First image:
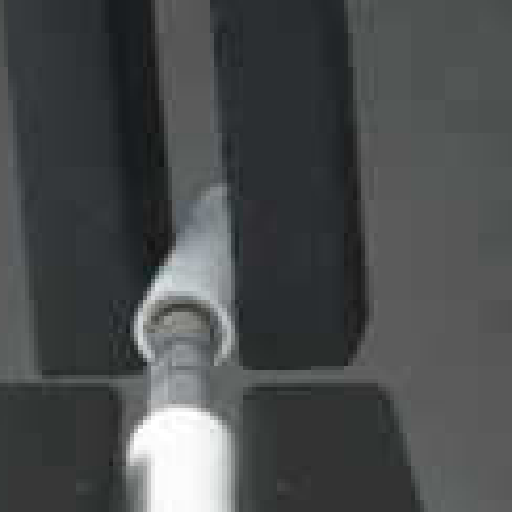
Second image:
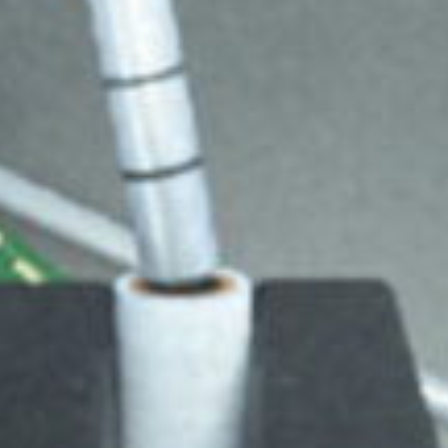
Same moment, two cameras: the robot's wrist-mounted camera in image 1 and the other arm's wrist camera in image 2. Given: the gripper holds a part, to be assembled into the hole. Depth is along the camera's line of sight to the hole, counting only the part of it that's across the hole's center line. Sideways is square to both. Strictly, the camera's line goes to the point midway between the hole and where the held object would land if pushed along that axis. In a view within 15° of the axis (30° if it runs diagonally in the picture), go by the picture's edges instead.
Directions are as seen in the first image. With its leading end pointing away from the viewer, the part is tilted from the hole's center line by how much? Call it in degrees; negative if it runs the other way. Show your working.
Leading end at (182, 334)
30 mm back along its center line: (182, 457)
If it were straight, that would be at (123, 461)
The difference has a component of 25.5 px toward the viewer
At about 9.82 px/mm, that's 25.5 / 9.82 = 2.6 mm
Its back end leans asin(2.6 / 30) = 5° that way, so its leading end points away from the viewer
Final answer: 5

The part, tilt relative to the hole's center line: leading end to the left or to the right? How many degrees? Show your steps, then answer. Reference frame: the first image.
Leading end at (182, 334)
30 mm back along its center line: (182, 457)
If it were straight, that would be at (123, 461)
The difference has a component of 51.5 px to the right
At about 11.11 px/mm, that's 51.5 / 11.11 = 4.6 mm
Its back end leans asin(4.6 / 30) = 9° that way, so its leading end points to the left
Final answer: Left, 9°
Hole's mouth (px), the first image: (183, 332)
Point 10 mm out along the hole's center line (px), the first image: (166, 369)
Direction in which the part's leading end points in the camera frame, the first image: [-0.01, -0.25, 0.97]
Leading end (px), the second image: (182, 278)
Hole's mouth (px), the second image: (182, 284)
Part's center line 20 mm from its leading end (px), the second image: (135, 36)
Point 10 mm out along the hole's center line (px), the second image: (181, 163)
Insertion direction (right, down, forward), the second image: [0.01, 0.99, 0.15]
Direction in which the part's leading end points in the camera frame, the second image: [0.18, 0.97, 0.15]
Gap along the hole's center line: 0.5 mm
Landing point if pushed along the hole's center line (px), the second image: (182, 284)
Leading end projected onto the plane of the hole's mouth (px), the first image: (183, 332)
